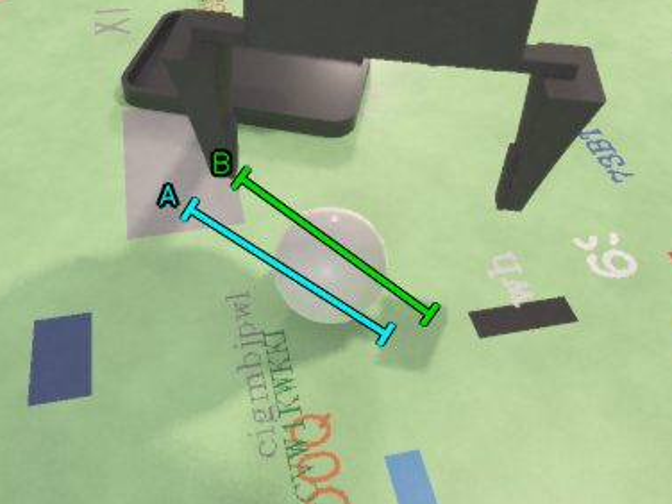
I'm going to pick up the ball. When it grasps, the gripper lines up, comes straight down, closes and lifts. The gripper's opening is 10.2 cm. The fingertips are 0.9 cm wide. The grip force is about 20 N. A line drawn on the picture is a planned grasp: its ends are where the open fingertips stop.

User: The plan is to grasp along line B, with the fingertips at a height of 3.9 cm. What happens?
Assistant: It slips out of the fingers as they lift.
